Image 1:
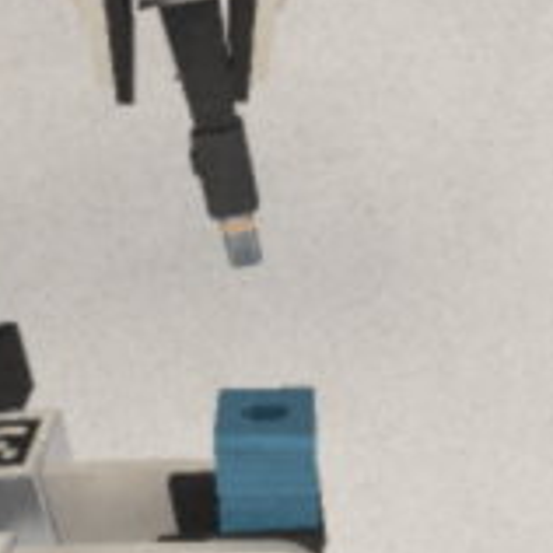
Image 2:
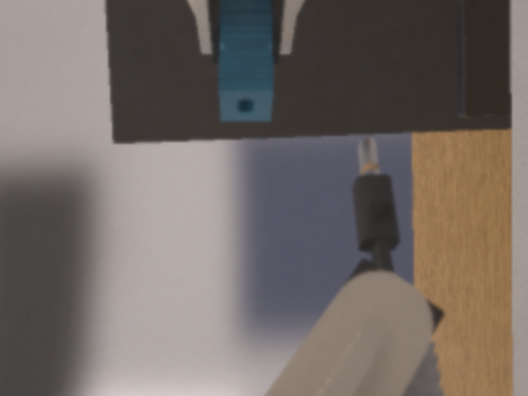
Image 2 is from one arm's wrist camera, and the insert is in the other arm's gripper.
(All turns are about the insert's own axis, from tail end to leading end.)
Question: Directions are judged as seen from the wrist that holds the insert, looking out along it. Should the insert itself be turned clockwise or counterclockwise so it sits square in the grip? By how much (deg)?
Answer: Counterclockwise, 8.4 degrees
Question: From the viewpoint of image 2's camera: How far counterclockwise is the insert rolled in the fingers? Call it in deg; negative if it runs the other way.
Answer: -8.4
